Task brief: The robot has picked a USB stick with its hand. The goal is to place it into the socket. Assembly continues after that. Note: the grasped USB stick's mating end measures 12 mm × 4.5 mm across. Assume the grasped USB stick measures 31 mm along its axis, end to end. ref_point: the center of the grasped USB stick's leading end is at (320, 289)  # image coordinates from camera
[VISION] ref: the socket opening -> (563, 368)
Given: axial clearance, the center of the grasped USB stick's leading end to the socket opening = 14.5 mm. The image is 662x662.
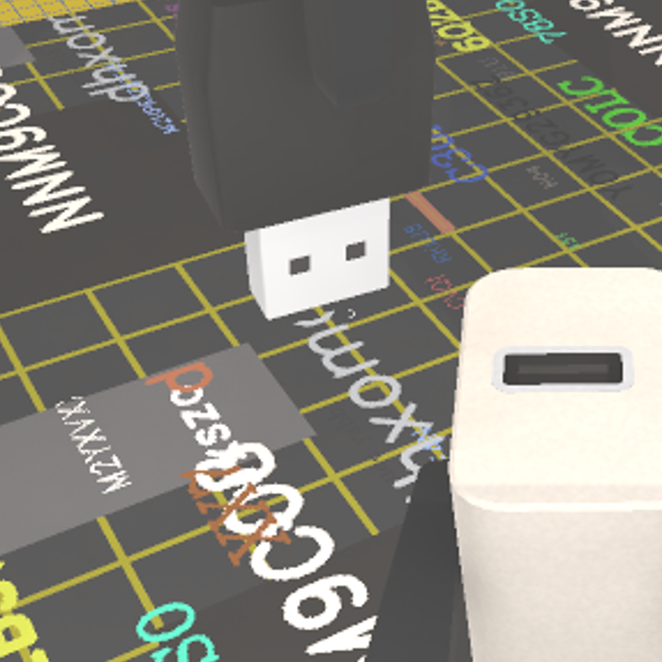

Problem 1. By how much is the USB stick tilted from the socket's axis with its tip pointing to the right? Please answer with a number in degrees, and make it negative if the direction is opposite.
-8
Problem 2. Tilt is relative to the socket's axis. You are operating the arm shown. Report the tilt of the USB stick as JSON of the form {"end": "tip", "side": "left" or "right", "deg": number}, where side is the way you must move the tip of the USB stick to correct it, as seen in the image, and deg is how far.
{"end": "tip", "side": "right", "deg": 8}
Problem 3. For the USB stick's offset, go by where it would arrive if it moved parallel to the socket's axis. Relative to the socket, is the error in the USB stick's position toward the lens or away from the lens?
Toward the lens
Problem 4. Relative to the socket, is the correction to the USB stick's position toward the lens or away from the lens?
Away from the lens
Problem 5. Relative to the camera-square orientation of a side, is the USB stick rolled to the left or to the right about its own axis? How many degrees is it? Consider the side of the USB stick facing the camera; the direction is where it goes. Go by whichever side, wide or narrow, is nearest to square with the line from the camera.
right, 21°
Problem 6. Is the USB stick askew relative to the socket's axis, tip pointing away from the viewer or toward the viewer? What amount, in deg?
away, 7°
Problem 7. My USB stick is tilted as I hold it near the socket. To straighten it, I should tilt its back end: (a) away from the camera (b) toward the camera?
a
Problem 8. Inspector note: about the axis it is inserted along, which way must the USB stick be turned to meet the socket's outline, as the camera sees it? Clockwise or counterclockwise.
clockwise
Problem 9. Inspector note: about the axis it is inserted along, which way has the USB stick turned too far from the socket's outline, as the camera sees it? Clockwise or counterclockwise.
counterclockwise
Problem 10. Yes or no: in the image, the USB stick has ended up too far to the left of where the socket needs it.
Yes
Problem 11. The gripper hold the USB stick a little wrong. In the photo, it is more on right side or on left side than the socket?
Left side
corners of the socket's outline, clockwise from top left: (504, 353), (621, 352), (623, 384), (502, 385)
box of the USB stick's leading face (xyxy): [249, 258, 389, 322]
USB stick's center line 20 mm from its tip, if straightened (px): (278, 87)
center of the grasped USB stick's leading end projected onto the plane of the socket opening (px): (344, 404)
